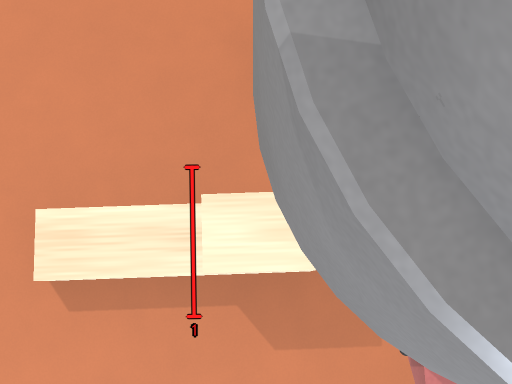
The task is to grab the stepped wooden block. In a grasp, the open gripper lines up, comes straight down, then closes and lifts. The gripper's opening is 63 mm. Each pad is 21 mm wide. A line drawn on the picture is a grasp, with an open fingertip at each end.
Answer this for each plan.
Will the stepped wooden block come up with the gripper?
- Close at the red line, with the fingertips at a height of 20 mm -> Yes
